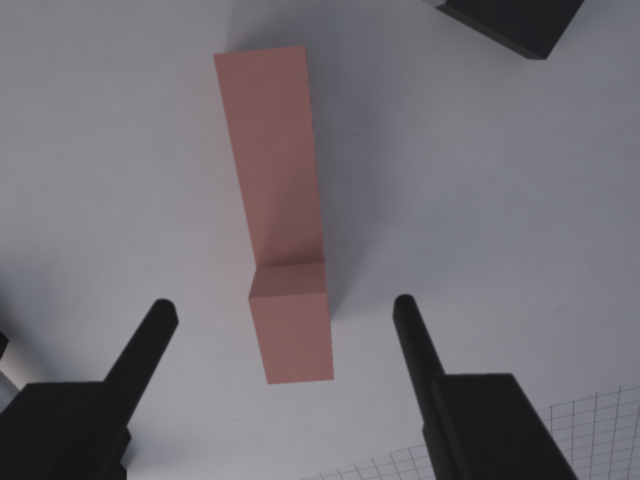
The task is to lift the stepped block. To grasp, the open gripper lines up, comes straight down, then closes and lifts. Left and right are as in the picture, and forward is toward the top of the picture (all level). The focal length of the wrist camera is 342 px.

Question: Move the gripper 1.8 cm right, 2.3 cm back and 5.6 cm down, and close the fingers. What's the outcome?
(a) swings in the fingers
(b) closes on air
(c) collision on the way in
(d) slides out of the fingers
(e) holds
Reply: c

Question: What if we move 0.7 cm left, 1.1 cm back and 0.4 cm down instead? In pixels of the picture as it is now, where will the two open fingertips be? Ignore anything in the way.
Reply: [167, 327] and [364, 324]

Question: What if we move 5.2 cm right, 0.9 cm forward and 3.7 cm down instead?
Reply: [342, 228] and [508, 225]

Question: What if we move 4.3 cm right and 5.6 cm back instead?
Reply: [321, 423] and [490, 419]

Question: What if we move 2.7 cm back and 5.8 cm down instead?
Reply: [230, 277] and [363, 274]

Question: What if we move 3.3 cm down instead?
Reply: [208, 254] and [374, 251]

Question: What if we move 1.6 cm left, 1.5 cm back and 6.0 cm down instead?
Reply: [195, 252] and [331, 250]

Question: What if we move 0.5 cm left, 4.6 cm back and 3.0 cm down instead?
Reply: [211, 347] and [357, 344]

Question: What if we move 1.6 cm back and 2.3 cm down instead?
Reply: [208, 303] and [375, 299]
